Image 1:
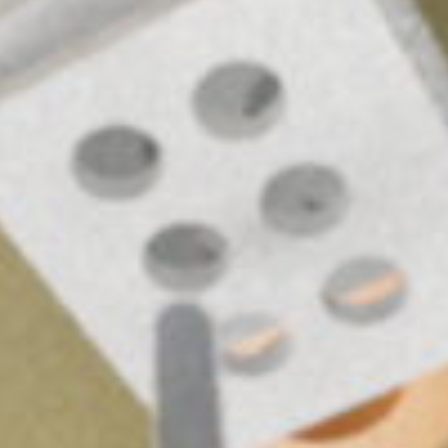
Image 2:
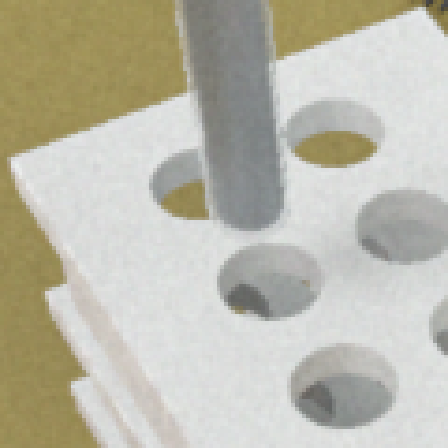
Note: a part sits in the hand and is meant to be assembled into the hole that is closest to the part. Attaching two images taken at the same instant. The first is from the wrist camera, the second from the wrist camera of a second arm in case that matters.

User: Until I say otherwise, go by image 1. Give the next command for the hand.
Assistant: It's lined up and straight, so slide it straight in.
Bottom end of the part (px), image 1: [182, 318]
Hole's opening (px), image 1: [186, 258]
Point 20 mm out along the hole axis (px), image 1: [195, 369]
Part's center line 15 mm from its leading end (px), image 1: [188, 408]
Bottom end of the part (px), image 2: [251, 214]
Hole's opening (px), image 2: [270, 281]
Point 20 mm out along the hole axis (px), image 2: [252, 135]
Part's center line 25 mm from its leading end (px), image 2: [222, 8]
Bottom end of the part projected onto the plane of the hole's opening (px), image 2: [260, 286]
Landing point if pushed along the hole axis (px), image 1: [178, 263]
